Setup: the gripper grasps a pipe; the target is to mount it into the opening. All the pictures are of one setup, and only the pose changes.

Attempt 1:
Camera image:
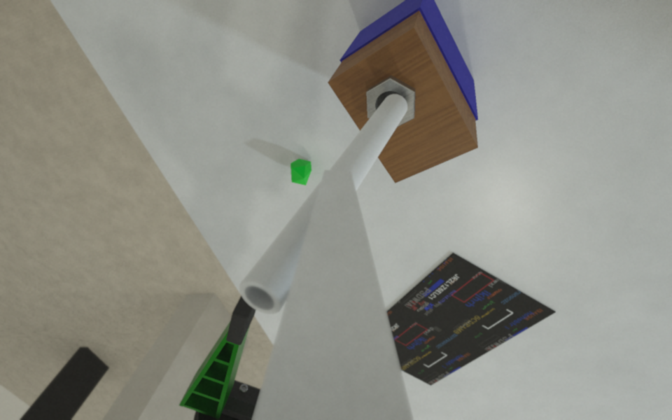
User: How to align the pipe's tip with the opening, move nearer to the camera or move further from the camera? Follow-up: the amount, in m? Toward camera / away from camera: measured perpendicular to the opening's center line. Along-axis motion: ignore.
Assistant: 0.0020 m further

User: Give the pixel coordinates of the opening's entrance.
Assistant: [390, 105]

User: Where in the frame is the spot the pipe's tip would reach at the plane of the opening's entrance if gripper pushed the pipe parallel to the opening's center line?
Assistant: [396, 102]

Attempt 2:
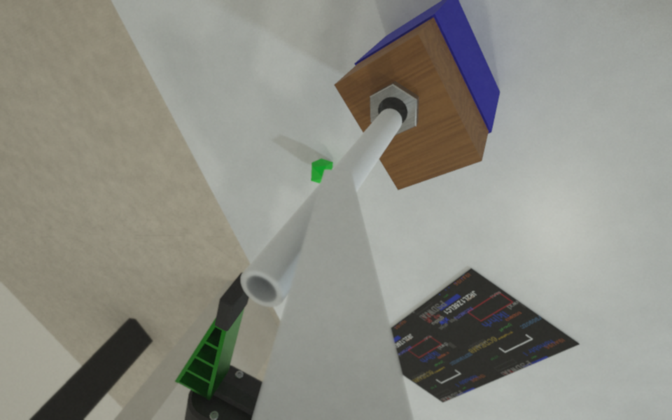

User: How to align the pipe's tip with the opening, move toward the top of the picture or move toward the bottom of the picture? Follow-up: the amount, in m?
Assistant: 0.0037 m up

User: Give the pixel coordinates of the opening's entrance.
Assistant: [392, 111]

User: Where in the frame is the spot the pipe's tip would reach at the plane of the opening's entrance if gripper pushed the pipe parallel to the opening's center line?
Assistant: [390, 119]

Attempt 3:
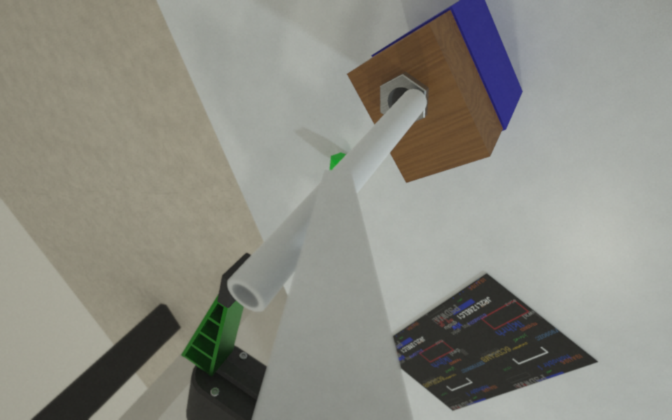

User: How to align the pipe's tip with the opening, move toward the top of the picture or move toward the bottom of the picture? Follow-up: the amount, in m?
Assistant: 0.0034 m down

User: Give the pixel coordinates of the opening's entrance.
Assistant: [401, 102]

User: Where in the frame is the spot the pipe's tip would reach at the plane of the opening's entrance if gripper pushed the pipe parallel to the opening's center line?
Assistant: [418, 97]

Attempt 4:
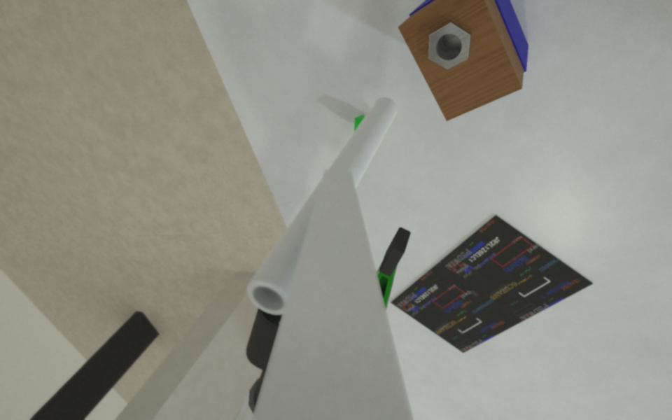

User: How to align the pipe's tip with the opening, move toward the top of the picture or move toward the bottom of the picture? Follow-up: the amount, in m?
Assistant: 0.0105 m up

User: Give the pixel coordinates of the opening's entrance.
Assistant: [448, 47]

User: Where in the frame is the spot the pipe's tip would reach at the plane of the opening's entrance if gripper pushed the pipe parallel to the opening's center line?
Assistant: [418, 64]

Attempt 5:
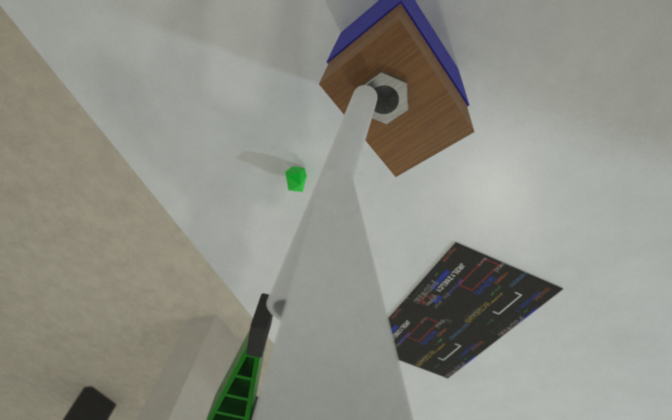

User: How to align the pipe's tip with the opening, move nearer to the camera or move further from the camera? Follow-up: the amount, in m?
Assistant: 0.0016 m further

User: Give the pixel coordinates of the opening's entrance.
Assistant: [383, 100]

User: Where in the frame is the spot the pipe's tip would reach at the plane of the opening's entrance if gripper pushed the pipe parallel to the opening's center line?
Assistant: [365, 93]

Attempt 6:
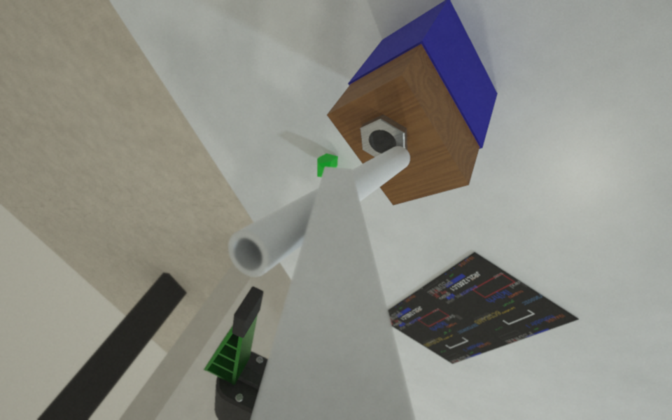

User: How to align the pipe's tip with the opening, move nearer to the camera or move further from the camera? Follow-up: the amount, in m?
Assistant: 0.0012 m nearer

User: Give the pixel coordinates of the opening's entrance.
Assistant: [382, 142]

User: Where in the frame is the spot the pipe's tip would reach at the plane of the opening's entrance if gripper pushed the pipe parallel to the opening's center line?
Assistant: [400, 153]

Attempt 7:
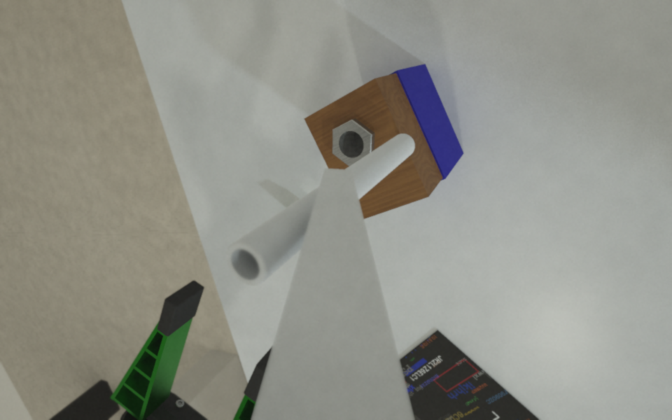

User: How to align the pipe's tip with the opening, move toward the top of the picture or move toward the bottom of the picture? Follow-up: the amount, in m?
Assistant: 0.0035 m down

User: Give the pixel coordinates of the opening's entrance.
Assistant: [351, 144]

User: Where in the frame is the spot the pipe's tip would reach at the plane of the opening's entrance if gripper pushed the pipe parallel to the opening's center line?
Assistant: [405, 143]

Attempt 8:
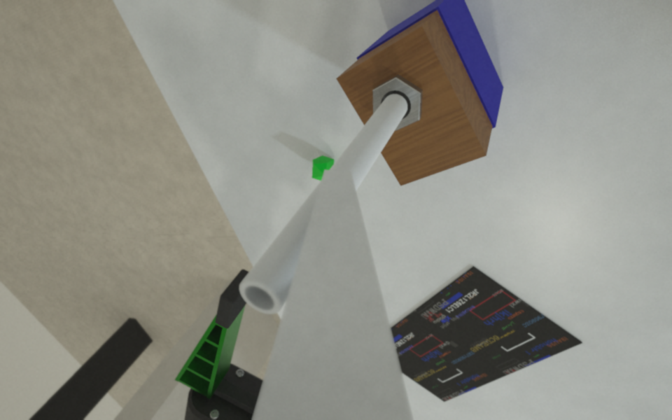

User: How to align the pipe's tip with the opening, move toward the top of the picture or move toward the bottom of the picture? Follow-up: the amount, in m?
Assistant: 0.0000 m

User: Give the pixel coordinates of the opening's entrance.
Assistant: [395, 105]

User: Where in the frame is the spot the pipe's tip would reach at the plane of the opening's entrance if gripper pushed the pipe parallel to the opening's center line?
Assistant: [395, 105]
